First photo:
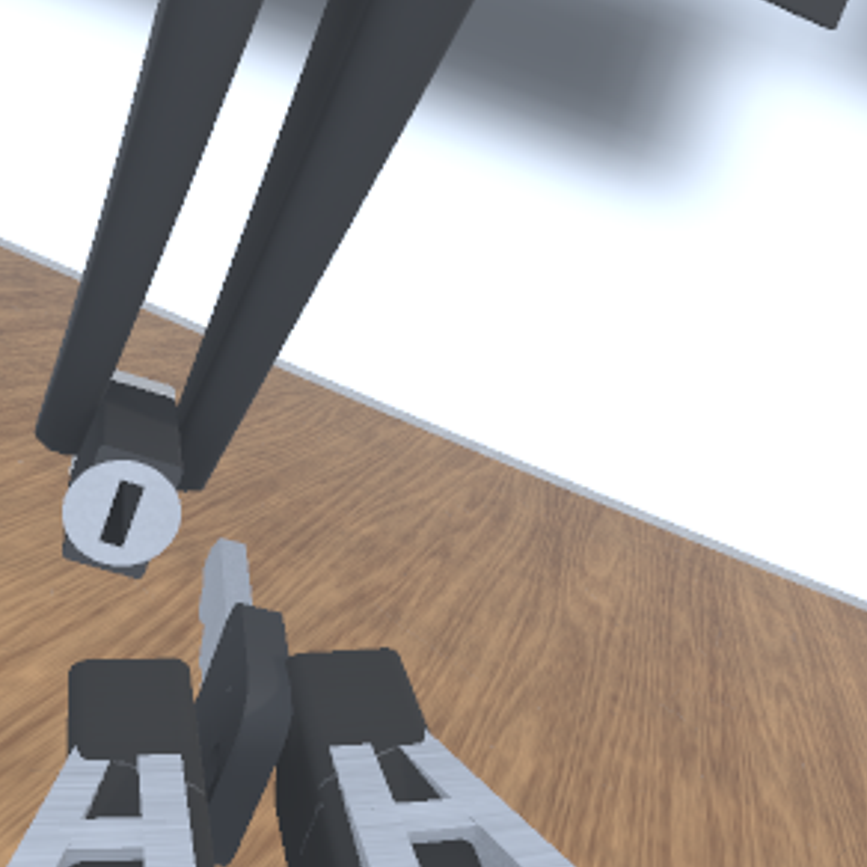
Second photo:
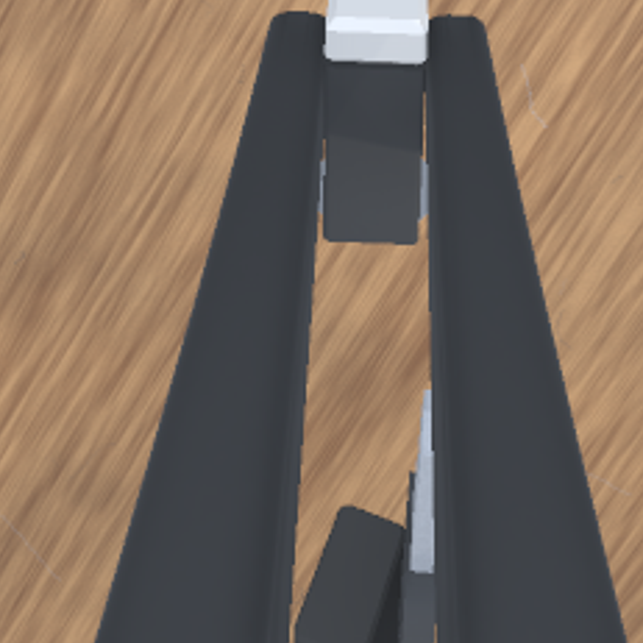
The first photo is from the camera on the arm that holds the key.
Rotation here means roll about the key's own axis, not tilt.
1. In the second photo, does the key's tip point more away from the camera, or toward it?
Toward
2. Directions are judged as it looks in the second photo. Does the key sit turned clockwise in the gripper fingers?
No
